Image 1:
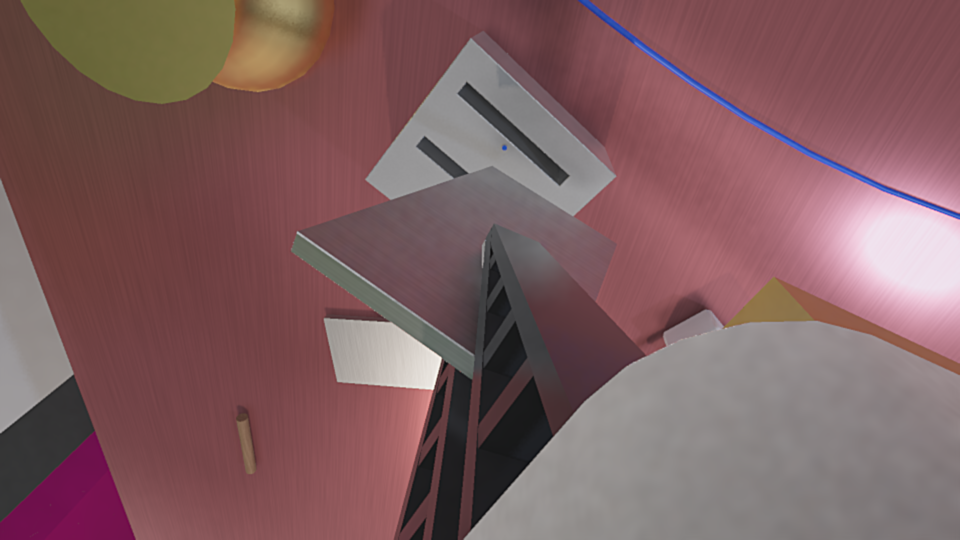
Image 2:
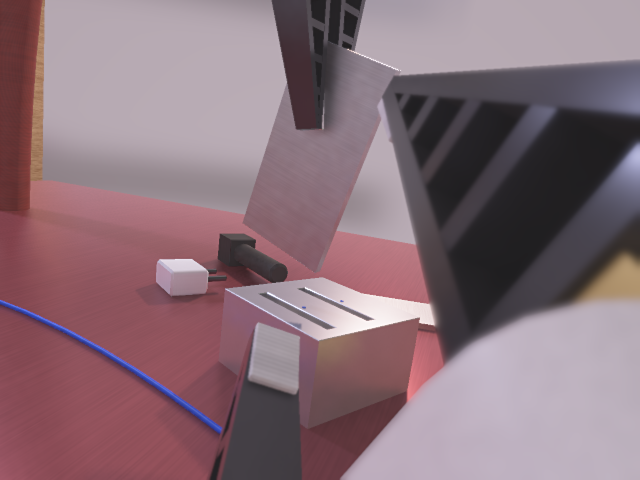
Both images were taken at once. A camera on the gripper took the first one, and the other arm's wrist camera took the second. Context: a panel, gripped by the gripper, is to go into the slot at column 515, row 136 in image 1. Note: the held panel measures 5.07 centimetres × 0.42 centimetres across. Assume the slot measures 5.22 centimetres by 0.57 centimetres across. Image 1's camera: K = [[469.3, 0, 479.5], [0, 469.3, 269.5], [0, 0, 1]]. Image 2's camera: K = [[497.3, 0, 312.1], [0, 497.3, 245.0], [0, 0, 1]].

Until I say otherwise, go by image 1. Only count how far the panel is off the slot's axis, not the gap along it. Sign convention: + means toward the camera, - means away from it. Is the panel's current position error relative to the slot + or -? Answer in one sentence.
The error is -.
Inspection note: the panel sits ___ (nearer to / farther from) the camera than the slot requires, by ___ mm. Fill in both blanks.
Farther from, 18 mm
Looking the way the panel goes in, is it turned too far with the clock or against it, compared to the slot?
Against it
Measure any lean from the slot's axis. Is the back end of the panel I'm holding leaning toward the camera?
Yes.
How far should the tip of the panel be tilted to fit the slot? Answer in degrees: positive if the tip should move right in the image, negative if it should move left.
-14°
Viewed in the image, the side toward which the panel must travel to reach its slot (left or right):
Left
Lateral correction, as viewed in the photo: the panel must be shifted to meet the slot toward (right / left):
Left
